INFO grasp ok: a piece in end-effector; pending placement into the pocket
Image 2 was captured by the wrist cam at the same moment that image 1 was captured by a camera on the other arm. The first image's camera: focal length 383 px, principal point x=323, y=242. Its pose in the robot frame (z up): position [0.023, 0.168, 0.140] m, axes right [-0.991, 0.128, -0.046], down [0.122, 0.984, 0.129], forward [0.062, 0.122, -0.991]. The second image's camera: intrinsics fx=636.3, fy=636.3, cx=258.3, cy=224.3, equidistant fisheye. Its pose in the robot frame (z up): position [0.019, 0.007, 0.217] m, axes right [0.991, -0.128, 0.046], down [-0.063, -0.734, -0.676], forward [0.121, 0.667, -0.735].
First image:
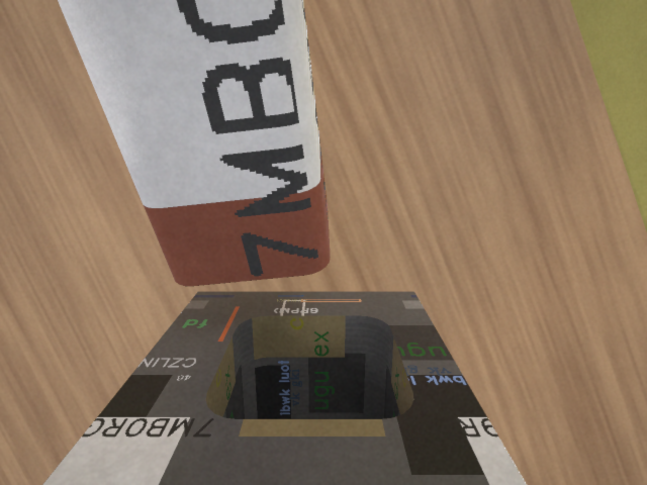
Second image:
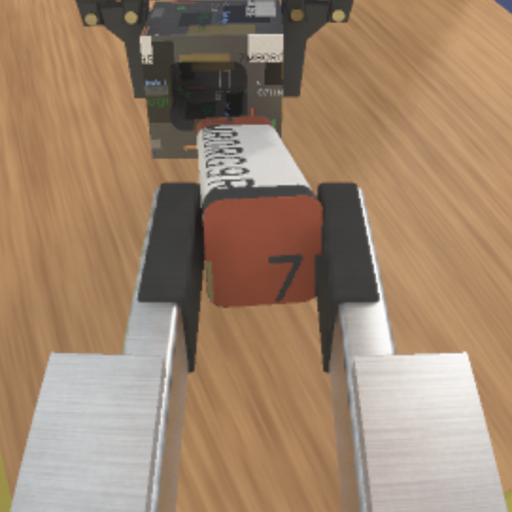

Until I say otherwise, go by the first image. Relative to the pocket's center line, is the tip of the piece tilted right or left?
Right

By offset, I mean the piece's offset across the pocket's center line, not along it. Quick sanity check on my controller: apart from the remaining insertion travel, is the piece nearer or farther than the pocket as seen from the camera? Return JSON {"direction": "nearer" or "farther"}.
{"direction": "farther"}

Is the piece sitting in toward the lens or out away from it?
out

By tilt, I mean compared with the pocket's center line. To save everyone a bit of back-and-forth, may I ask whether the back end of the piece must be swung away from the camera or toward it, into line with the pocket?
Away

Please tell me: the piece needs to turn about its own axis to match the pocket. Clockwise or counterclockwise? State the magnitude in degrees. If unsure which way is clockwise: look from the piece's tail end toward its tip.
0.0 degrees

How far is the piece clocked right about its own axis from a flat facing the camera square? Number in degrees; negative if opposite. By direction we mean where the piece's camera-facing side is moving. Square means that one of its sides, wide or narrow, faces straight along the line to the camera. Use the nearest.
-14.1

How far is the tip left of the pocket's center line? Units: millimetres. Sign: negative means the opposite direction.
8.5

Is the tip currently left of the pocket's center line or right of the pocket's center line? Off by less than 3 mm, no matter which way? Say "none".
Left
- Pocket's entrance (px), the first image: x=311, y=356
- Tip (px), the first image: x=258, y=236
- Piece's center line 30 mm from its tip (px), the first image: x=215, y=58
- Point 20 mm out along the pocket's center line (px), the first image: x=310, y=236
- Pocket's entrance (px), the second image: x=207, y=97
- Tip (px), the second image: x=234, y=153
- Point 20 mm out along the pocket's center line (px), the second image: x=203, y=124
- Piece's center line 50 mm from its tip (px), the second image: x=248, y=198
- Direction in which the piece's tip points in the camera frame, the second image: [-0.11, -0.36, 0.93]
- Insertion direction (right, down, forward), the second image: [0.00, -0.63, 0.78]
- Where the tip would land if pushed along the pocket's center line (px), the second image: x=236, y=129
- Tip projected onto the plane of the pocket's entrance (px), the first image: x=262, y=317
